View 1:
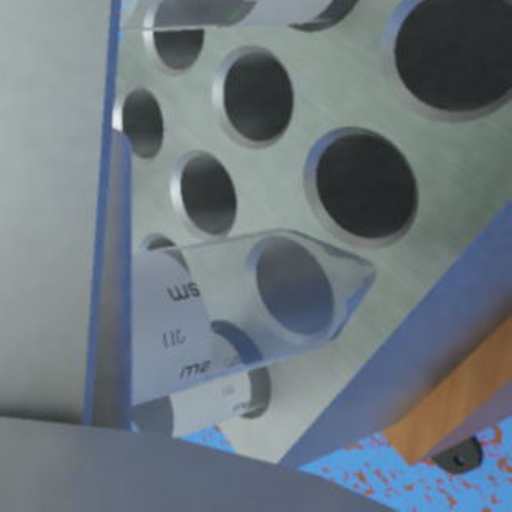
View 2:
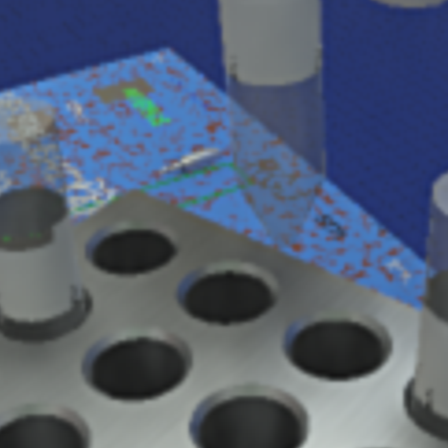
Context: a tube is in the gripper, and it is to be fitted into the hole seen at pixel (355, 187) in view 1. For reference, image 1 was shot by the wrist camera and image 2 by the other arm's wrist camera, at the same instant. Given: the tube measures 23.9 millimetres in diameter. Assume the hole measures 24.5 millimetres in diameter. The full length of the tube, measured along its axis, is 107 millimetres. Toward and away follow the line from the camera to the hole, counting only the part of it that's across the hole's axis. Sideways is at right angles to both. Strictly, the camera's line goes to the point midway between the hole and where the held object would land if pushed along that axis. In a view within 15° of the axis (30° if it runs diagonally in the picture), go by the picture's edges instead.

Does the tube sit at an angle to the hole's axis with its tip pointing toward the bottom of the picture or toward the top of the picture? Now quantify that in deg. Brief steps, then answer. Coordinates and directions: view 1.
Tip at (363,271)
50 mm back along its center line: (178,314)
If it were straight, that would be at (177,325)
The difference has a component of 10.5 px toward the top of the picture
At about 5.91 px/mm, that's 10.5 / 5.91 = 1.8 mm
Its rear end leans asin(1.8 / 50) = 2° that way, so its tip points toward the bottom of the picture
So: down, 2°
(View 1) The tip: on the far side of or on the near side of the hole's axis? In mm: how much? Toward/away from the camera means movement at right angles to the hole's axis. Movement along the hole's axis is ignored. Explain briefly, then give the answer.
View 1: tip at (363,271), hole at (355,187)
View 2: tip at (284,241), hole at (227,291)
Let g be the gap along the axis, d the offset away from view 1's camera, and s the offset downward in view 1
s ≈ 17.6 mm
In view 1 it looks 3.6 mm out along the axis: 0.61 g + 0.79 d - 0.07 s = 3.6
In view 2 it looks 12.9 mm out along the axis: 0.79 g - 0.59 d + 0.18 s = 12.9
Solving: g = 10.7 mm, d = -2.2 mm
So: near side, 2.2 mm
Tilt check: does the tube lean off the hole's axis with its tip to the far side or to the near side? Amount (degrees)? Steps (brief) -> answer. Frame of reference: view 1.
Tip at (363,271)
50 mm back along its center line: (178,314)
If it were straight, that would be at (177,325)
The difference has a component of 3.9 px to the near side
At about 3.35 px/mm, that's 3.9 / 3.35 = 1.2 mm
Its rear end leans asin(1.2 / 50) = 1° that way, so its tip points to the far side
So: far side, 1°
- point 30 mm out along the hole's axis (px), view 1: (259,207)
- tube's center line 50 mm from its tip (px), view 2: (274,76)
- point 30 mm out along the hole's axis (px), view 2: (223,200)
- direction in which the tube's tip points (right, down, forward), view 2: [0.07, 0.81, 0.58]
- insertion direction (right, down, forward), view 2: [0.03, 0.81, 0.58]
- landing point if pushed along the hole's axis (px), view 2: (284,273)
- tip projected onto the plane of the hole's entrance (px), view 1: (396,261)
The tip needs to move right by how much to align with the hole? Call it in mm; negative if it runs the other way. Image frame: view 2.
-15.9
